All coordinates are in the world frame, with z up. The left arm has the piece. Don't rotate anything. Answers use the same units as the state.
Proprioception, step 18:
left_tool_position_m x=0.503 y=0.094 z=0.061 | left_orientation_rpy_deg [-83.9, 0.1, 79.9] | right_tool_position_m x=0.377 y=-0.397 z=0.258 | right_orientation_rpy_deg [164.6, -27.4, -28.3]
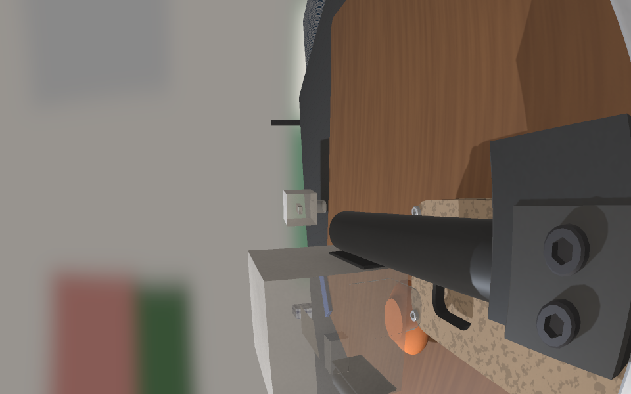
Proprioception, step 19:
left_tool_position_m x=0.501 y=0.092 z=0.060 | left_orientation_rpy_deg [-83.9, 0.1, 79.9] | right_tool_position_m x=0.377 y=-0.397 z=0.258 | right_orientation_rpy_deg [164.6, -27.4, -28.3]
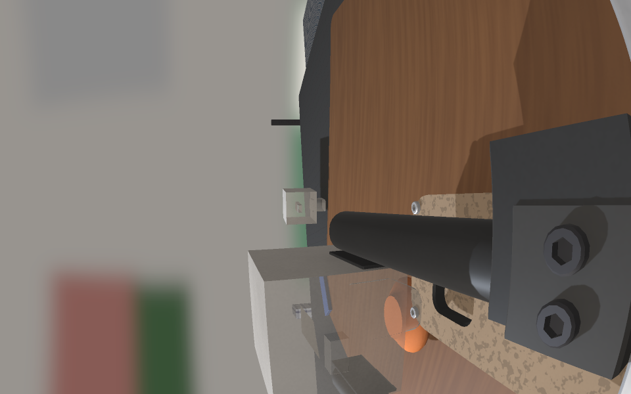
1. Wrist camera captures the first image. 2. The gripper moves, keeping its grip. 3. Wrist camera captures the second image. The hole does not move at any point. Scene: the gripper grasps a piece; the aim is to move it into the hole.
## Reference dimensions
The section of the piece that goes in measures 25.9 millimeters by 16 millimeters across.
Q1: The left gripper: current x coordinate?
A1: 0.501 m
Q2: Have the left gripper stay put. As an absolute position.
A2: x=0.501 y=0.092 z=0.060
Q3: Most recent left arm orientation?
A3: [-83.9, 0.1, 79.9]
